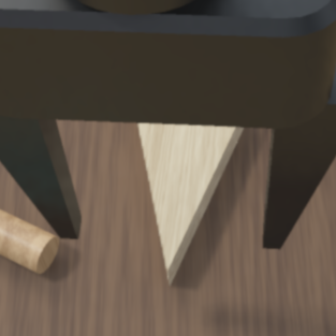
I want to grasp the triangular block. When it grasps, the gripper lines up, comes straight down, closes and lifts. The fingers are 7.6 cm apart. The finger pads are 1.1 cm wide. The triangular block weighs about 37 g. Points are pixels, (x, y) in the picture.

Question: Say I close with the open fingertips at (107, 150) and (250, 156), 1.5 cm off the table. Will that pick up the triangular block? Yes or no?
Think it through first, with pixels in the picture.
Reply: Way in: clear.
The fingers overlap it by 0.5 cm from their tips.
Width at the pads: 4.5 cm
Once gripped, the pads press on it about 15° from head-on.
Weight: about 37 g
Center of mass: (183, 160), 0.1 cm horizontally from the middle of where it's gripped
The pads can hold that.
Answer: Yes
